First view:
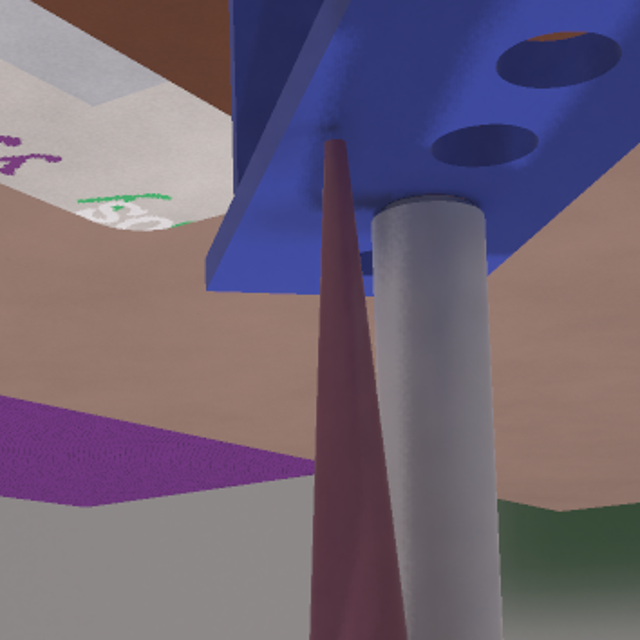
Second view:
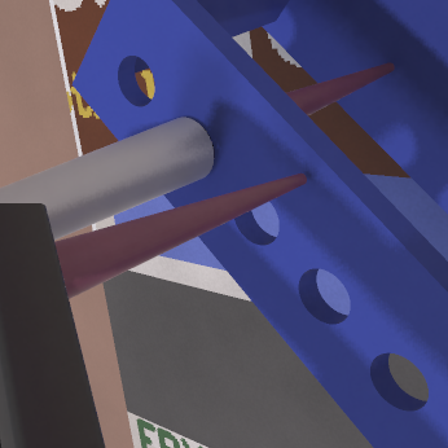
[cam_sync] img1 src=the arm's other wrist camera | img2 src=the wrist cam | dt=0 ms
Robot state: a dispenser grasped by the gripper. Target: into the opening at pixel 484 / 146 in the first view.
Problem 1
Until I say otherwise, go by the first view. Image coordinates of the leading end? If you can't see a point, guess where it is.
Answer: [335, 142]
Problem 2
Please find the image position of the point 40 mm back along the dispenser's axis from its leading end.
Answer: [355, 587]
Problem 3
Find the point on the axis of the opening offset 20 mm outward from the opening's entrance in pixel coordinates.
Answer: [493, 355]
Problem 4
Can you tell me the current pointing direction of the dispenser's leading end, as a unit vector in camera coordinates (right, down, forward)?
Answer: [-0.04, -1.00, 0.04]
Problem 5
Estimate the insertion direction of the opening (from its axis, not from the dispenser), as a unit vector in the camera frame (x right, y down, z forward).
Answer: [-0.03, -0.99, 0.10]
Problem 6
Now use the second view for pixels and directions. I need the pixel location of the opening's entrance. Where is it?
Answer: [255, 218]
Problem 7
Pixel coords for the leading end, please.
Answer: [302, 178]
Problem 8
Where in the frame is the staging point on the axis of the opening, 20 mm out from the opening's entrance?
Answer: [166, 257]
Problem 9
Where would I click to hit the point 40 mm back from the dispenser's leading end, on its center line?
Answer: [93, 257]
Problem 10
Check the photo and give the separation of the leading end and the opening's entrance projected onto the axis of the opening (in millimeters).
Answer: 1.4 mm
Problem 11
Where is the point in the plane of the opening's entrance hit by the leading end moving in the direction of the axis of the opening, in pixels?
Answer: [308, 175]
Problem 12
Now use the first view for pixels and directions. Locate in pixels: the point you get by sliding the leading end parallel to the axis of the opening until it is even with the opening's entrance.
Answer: [334, 127]
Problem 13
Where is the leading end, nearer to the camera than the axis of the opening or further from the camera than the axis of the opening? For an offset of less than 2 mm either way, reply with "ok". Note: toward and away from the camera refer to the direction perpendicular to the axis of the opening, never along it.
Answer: nearer
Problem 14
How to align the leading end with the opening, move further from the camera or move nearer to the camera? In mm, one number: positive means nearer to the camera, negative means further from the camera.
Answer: -6.8
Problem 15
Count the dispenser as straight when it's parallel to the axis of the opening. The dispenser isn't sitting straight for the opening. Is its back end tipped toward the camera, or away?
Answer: Away
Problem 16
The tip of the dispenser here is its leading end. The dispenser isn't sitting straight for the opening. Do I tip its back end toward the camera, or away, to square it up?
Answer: Toward
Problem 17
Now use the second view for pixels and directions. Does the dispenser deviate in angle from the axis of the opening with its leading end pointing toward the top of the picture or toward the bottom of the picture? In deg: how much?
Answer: down, 2 degrees
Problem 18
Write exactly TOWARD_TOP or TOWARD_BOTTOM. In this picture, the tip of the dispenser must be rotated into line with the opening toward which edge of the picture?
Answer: TOWARD_TOP
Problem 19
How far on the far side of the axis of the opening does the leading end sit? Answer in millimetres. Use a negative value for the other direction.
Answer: -14.9
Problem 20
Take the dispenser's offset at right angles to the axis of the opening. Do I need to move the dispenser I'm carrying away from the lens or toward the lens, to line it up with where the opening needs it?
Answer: I need to move it away from the lens.
